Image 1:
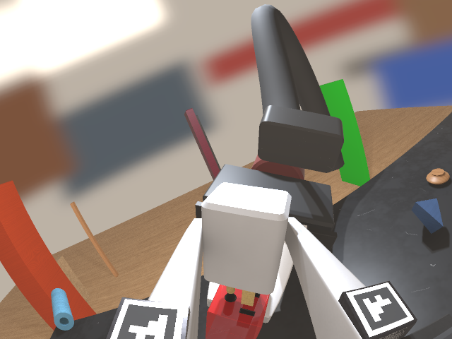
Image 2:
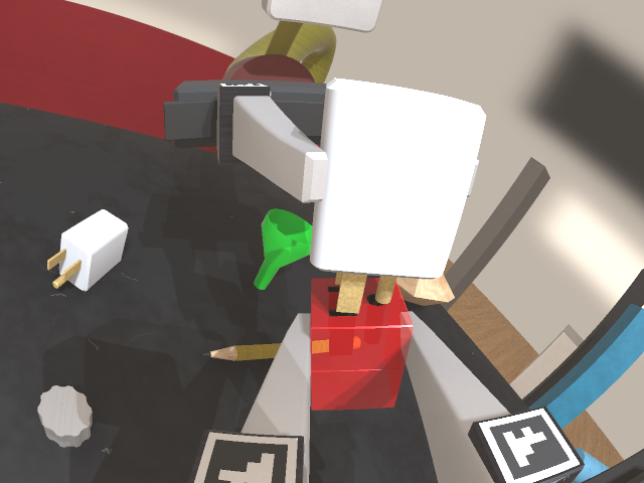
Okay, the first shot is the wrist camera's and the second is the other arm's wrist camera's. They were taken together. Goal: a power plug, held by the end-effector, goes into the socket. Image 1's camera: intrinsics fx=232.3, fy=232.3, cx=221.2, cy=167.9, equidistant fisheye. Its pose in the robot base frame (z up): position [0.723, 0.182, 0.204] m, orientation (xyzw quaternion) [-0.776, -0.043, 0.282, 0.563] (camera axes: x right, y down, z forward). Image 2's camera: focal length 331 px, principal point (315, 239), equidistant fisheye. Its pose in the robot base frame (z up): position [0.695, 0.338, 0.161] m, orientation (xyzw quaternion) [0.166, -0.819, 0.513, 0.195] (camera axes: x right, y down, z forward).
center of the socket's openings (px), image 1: (241, 300)
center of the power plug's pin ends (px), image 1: (241, 293)
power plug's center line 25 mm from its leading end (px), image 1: (244, 260)
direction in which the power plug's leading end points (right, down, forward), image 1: [-0.01, 0.95, 0.32]
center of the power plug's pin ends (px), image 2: (363, 298)
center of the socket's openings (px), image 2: (358, 299)
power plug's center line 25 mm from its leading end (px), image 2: (379, 223)
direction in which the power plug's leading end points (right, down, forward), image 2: [-0.09, 0.87, 0.49]
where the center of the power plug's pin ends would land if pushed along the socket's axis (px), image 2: (362, 305)
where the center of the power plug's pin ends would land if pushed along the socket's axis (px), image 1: (240, 296)
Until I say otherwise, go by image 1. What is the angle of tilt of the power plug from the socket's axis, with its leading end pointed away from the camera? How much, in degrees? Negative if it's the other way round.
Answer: -5
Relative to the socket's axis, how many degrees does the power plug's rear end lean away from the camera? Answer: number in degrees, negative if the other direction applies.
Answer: 5
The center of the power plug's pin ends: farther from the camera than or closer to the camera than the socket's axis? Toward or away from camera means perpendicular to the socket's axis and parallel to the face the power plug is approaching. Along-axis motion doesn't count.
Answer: farther
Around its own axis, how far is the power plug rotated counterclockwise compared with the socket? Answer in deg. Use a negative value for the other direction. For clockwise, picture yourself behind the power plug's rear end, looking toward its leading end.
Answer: -1
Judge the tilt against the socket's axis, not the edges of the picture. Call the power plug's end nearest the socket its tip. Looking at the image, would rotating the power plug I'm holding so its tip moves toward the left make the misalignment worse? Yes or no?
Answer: No
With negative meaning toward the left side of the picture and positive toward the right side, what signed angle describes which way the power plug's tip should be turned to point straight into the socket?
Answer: -5°
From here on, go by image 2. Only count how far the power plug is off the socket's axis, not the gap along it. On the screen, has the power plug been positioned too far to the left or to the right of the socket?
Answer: It has been positioned too far to the right.
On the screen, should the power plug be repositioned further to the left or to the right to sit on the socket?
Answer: It should be repositioned further to the left.
